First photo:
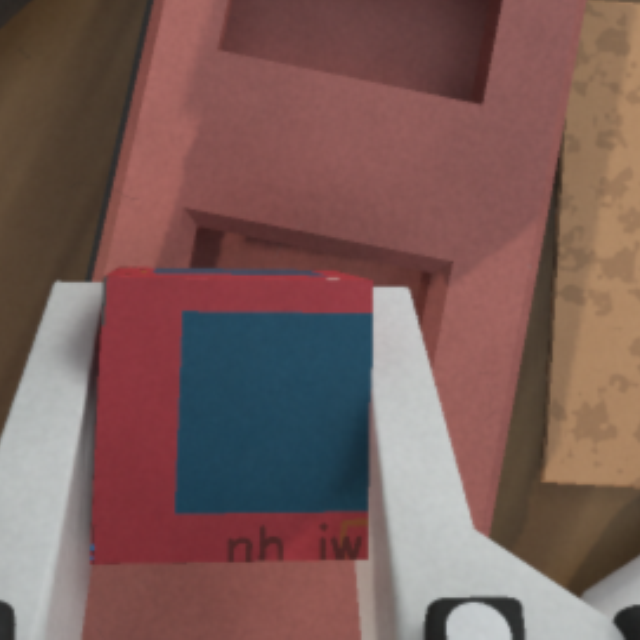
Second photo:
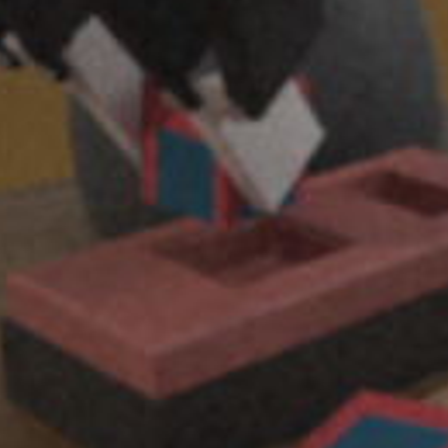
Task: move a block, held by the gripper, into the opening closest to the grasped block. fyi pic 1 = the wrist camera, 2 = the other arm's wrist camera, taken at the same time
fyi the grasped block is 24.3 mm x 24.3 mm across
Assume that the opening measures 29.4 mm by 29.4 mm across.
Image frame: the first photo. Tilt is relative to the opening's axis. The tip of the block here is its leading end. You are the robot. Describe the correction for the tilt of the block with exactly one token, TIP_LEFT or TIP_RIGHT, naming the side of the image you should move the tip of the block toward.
TIP_RIGHT
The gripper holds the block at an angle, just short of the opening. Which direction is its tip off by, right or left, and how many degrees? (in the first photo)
Left, 4 degrees
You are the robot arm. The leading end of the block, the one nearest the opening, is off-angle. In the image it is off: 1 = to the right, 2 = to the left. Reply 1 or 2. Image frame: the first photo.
2
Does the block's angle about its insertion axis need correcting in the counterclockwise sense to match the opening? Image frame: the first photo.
No.
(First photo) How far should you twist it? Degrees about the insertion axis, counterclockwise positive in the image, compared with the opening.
-10
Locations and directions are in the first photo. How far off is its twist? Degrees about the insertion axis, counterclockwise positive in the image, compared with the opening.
+10
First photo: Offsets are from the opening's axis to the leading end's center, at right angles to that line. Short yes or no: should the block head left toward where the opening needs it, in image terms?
No
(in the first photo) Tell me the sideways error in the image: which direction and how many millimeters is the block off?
Left, 7.8 mm
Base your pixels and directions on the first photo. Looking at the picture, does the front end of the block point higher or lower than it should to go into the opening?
lower
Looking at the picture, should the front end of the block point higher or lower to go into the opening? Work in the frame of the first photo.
higher
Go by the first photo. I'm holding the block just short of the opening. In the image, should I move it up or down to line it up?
down
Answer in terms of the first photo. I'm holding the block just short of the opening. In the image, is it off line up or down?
up
